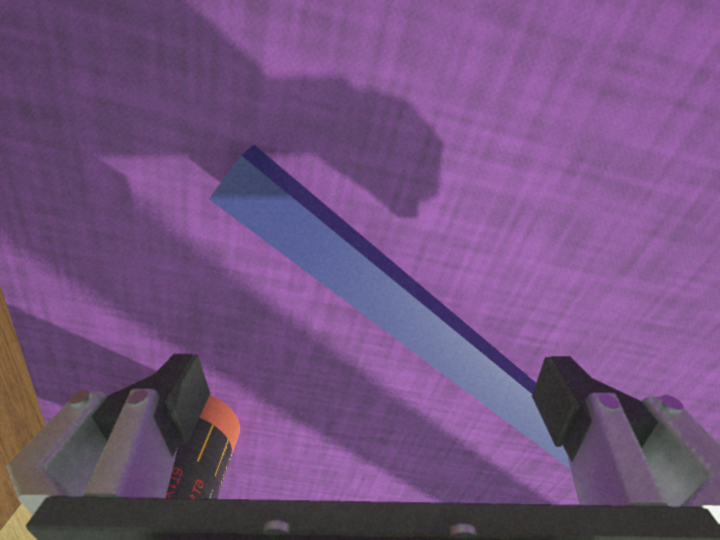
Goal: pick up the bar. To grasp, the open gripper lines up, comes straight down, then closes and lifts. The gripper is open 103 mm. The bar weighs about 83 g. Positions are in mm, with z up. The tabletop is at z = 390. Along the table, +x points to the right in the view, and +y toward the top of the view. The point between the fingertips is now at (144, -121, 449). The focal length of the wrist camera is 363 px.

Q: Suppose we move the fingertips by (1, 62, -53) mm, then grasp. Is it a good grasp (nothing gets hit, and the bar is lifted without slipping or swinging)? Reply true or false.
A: false

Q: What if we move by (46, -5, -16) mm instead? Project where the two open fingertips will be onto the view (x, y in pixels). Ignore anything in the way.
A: (352, 352) and (646, 354)

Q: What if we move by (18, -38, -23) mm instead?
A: (289, 396) and (536, 398)

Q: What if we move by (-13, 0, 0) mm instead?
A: (163, 373) and (494, 375)
